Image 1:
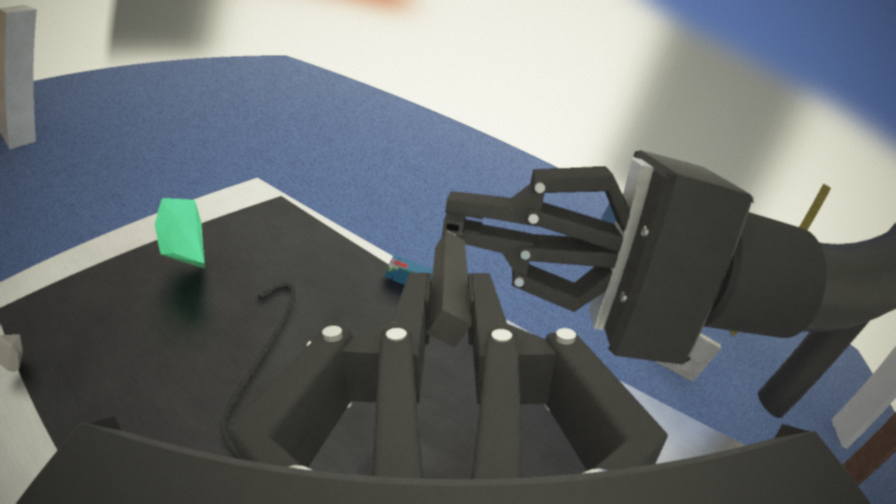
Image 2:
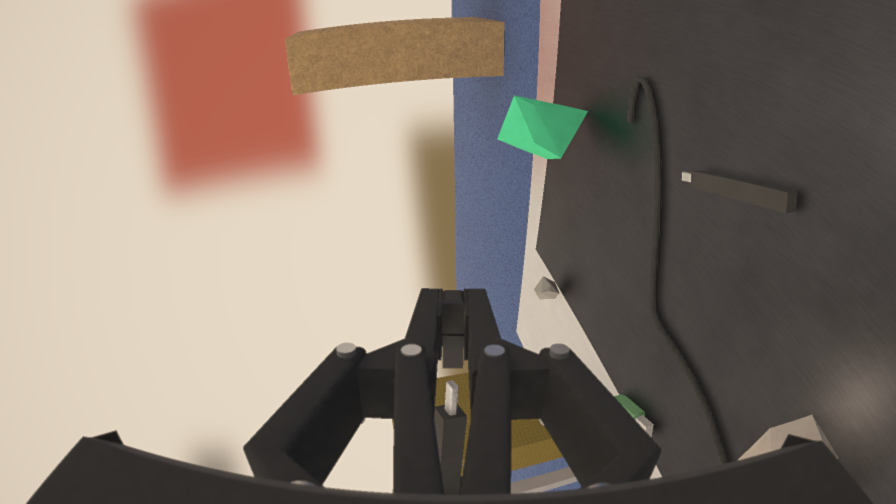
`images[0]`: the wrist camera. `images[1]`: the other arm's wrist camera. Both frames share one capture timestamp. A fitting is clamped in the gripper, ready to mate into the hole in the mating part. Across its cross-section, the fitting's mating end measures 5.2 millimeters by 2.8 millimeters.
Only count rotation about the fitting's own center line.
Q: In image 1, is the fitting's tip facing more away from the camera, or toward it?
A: Away
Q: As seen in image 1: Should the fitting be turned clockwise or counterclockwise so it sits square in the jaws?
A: Counterclockwise
